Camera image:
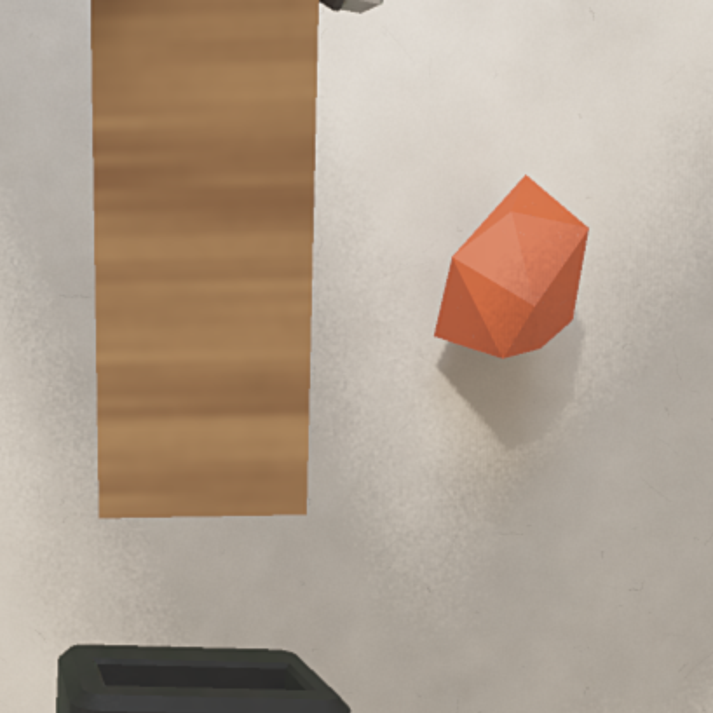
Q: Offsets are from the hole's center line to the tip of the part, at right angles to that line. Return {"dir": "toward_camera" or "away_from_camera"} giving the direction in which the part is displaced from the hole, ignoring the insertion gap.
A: {"dir": "away_from_camera"}
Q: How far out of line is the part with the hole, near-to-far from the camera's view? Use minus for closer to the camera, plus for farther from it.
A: +2 mm
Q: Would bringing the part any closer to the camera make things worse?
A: No
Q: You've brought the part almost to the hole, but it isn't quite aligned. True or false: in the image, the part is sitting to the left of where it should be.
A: True
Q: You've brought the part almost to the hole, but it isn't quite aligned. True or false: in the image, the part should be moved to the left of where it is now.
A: False
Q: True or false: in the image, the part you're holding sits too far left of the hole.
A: True
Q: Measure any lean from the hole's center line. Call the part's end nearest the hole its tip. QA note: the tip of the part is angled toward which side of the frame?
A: Right
